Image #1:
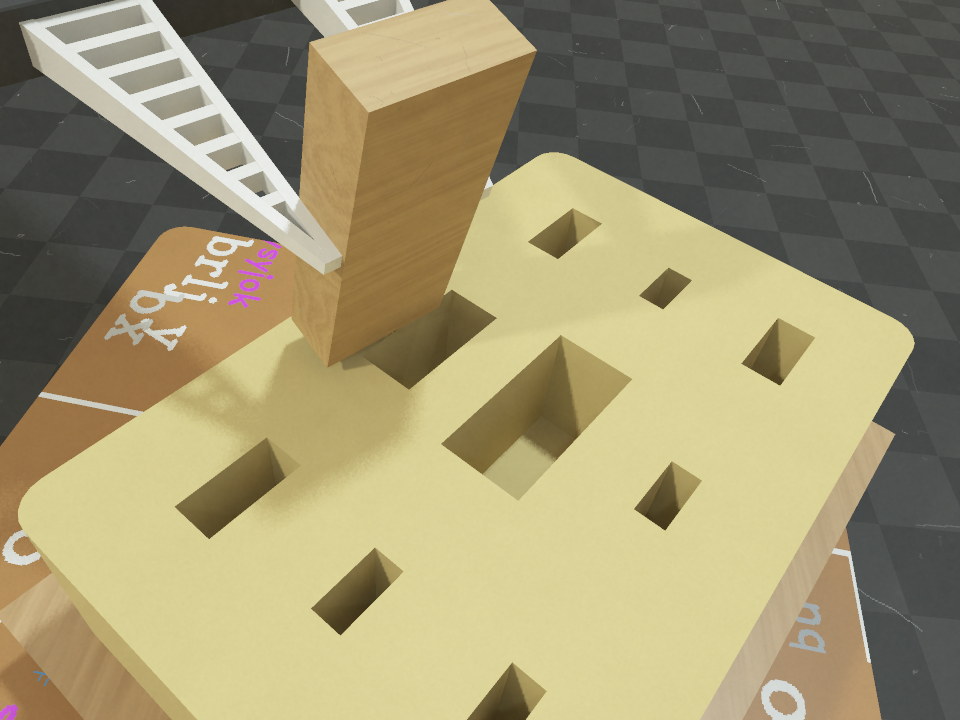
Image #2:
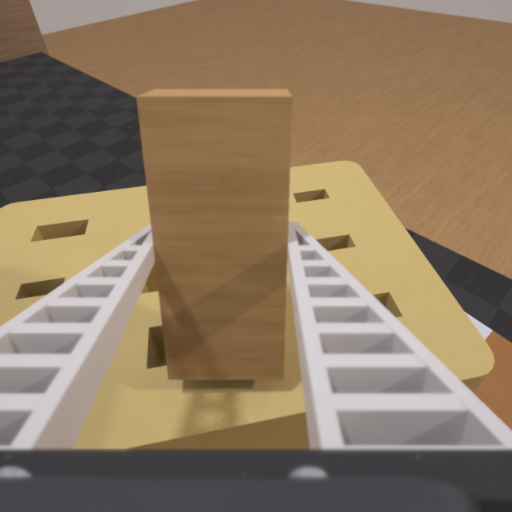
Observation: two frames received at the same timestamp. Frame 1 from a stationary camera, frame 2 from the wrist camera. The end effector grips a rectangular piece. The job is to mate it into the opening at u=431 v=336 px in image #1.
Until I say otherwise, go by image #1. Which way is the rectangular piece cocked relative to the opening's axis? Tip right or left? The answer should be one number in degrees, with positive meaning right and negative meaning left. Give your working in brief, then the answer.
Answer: Tip at (367, 312)
50 mm back along its center line: (392, 203)
If it were straight, that would be at (364, 166)
The difference has a component of 30.1 px right
At about 4.18 px/mm, that's 30.1 / 4.18 = 7.2 mm
Its top leans asin(7.2 / 50) = 8° that way, so its tip points left
So: -8
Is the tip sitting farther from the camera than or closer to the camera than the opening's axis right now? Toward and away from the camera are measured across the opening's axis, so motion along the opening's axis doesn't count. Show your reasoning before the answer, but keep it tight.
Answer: Image #1: tip at (367, 312), opening at (431, 336)
Image #2: tip at (227, 359), opening at (197, 338)
Let g be the gap along the axis, d the offset away from image #1's camera, and s the offset to the right in image #1
s ≈ -19.1 mm
In image #1 it looks 5.7 mm out along the axis: 0.7 g + 0.71 d + 0.04 s = 5.7
In image #2 it looks -10.3 mm out along the axis: 0.56 g - 0.46 d + 0.69 s = -10.3
Solving: g = 7.0 mm, d = 2.2 mm
So: Farther
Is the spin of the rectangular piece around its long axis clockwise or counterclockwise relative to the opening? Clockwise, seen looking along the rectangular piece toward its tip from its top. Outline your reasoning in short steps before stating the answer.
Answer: Across its tip, its midline runs from (350, 289) to (385, 336)
Matched to the opening, that would run from (346, 292) to (389, 333)
So it's rolled about 10° clockwise
So: Clockwise
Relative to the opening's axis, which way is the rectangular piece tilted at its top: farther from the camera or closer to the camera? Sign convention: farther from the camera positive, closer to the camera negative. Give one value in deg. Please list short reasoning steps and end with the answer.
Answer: If it were straight, the rectangular piece would be seen about 46° from end-on
It's seen about 32° from end-on
Its top leans 46 - 32 = 14° closer to the camera, so its tip points farther from the camera
So: -14
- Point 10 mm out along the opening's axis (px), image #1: (433, 312)
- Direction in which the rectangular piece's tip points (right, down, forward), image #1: [-0.25, 0.47, 0.85]
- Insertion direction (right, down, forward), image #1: [-0.09, 0.68, 0.73]
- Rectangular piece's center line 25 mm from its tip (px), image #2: (225, 303)
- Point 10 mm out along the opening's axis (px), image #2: (194, 324)
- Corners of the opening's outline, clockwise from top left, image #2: (148, 327), (243, 311), (250, 350), (146, 369)
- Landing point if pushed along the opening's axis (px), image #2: (229, 369)
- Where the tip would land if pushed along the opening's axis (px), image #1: (368, 329)
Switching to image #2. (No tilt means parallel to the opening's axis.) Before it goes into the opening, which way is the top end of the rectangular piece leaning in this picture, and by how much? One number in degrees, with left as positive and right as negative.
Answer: -6°
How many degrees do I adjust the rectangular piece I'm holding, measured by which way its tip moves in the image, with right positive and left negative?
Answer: 6°
